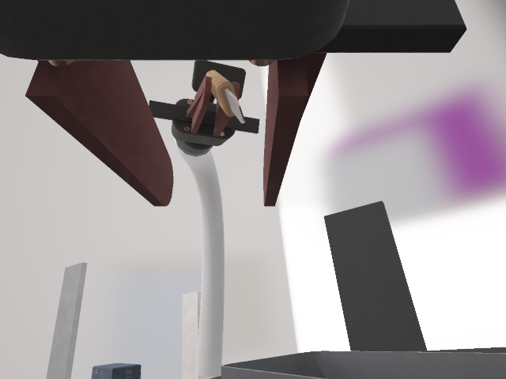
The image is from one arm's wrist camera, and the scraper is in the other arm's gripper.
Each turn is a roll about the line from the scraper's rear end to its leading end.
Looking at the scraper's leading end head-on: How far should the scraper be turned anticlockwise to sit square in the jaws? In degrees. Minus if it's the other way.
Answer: -29.8
